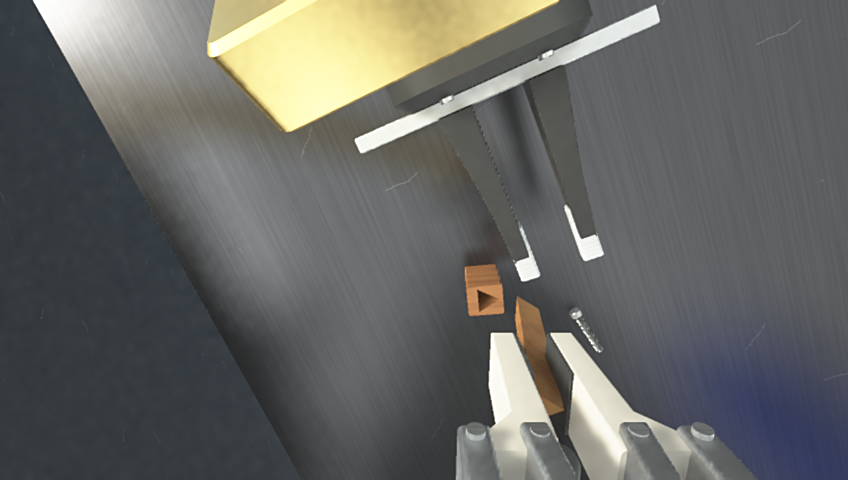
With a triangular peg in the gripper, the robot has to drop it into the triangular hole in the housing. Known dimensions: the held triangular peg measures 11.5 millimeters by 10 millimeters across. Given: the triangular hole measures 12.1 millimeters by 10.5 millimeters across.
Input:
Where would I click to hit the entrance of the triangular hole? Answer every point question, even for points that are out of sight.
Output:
[485, 300]
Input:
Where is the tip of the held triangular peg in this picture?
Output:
[523, 308]
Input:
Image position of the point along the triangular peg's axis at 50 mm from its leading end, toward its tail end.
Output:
[535, 371]
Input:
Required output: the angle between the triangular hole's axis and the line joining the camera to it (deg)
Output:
24°
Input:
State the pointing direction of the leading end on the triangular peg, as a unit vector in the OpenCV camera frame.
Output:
[0.15, -0.28, 0.95]
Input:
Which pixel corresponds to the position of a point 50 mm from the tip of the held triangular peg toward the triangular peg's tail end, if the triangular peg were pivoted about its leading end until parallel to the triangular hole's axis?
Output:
[546, 370]
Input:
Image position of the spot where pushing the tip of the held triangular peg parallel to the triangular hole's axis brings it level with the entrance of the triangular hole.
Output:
[519, 297]
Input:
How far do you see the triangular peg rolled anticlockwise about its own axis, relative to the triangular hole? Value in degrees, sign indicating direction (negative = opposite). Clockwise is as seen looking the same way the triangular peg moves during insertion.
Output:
-7
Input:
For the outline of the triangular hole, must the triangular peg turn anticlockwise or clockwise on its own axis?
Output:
anticlockwise
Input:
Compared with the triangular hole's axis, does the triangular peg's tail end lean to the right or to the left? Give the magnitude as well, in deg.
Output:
left, 4°
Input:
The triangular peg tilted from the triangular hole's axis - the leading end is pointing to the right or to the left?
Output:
right
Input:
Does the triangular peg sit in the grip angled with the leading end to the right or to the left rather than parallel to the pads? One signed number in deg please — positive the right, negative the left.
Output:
8
